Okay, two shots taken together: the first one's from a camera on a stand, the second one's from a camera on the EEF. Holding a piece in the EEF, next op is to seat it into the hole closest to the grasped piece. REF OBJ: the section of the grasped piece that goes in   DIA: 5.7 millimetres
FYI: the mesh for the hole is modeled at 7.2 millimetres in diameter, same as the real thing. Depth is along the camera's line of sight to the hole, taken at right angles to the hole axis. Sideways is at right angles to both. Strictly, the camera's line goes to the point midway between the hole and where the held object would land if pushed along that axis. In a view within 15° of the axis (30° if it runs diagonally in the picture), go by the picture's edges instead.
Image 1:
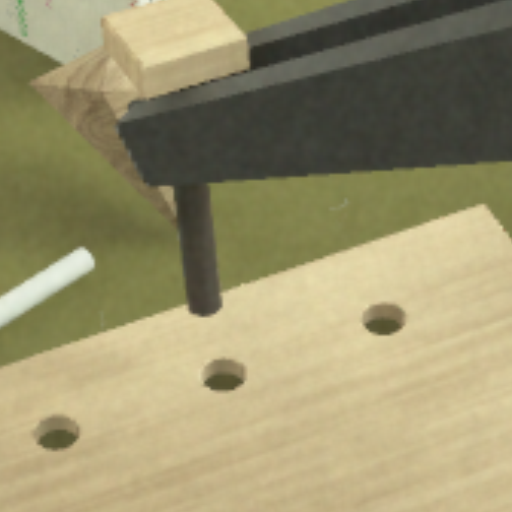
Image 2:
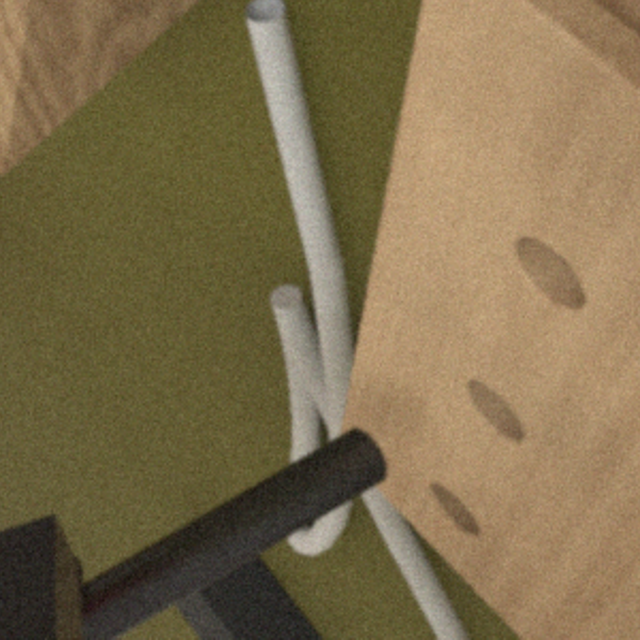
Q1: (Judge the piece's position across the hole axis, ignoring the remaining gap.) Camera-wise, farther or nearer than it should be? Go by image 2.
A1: Farther
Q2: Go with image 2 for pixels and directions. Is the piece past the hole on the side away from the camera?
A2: Yes
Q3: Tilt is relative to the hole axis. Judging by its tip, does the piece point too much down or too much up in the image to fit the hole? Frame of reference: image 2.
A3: down
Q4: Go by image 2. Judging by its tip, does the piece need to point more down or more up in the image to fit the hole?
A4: up
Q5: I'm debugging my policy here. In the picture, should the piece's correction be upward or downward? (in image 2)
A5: Downward
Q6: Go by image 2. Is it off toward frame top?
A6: Yes
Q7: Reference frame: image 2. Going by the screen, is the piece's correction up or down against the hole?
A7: The correction is down on the screen.
